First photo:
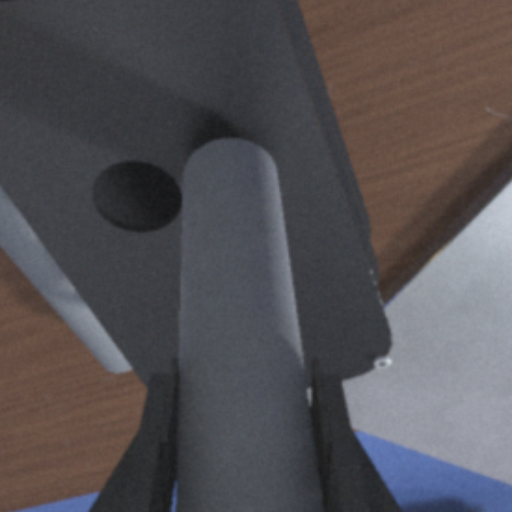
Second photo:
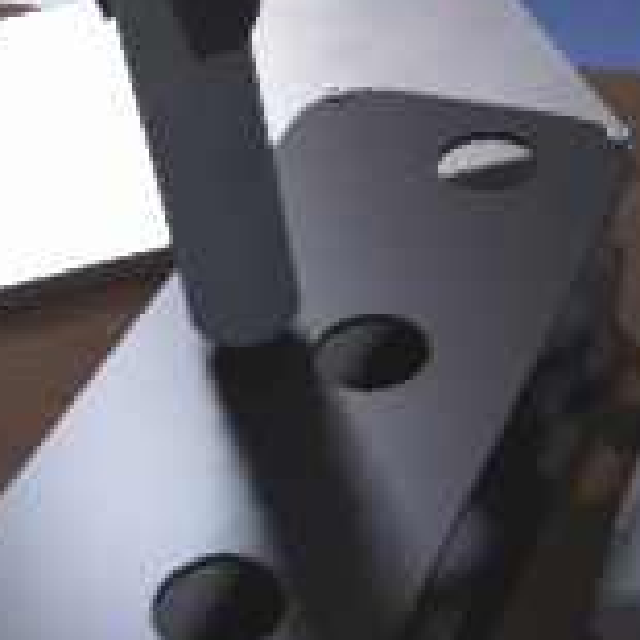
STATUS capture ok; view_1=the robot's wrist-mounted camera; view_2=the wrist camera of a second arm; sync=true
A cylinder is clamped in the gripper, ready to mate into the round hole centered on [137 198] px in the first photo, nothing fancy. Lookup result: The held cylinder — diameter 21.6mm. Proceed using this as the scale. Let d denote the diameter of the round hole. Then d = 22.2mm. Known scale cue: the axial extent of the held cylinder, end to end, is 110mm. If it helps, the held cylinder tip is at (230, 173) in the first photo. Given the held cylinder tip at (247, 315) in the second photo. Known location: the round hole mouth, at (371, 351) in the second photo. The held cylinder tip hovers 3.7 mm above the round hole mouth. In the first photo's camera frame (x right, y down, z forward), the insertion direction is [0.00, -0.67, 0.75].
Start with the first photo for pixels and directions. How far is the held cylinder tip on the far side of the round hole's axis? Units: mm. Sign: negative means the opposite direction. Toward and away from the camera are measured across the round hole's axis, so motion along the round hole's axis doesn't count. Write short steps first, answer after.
The first photo: leading end at (230, 173), round hole at (137, 198)
The second photo: leading end at (247, 315), round hole at (371, 351)
Let g be the gap along the axis, d the offset away from the first photo's camera, and s the offset to the right in the first photo
s ≈ 21.3 mm
In the first photo it looks -9.3 mm out along the axis: 0.63 g + 0.78 d - 0.07 s = -9.3
In the second photo it looks -23.1 mm across the axis (right is positive): 0.8 d - 0.59 s = -23.1
Solving: g = 3.9 mm, d = -13.2 mm
Answer: -13.2
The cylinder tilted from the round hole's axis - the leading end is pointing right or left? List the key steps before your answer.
Leading end at (230, 173)
50 mm back along its center line: (239, 331)
If it were straight, that would be at (225, 335)
The difference has a component of 12.3 px right
At about 5.46 px/mm, that's 12.3 / 5.46 = 2.3 mm
Its rear end leans asin(2.3 / 50) = 3° that way, so its leading end points left
Answer: left
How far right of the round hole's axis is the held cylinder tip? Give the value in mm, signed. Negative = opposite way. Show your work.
Leading end at (230, 173), round hole at (137, 198)
Gap along the axis ≈ 3.7 mm
Pushed straight in, it lands at (230, 164)
Its miss has a component of 88.9 px right
Scale that way ≈ 4.18 px/mm
Offset = 88.9 / 4.18 = 21.3 mm
Answer: 21.3
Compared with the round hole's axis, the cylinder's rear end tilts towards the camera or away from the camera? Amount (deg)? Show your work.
If it were straight, the cylinder would be seen about 36° from end-on
It's seen about 35° from end-on
Its rear end leans 36 - 35 = 1° towards the camera, so its leading end points away from the camera
Answer: towards, 1°
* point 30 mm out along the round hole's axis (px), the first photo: (122, 284)
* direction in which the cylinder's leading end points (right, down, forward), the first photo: [-0.05, -0.65, 0.76]
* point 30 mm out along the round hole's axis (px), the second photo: (360, 222)
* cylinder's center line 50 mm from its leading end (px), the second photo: (196, 89)
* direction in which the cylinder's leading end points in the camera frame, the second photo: [0.16, 0.73, 0.66]
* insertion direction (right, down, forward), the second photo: [0.11, 0.72, 0.68]
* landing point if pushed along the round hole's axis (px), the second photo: (249, 330)
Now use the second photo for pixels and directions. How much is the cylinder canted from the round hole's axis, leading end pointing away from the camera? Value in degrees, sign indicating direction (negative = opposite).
-1
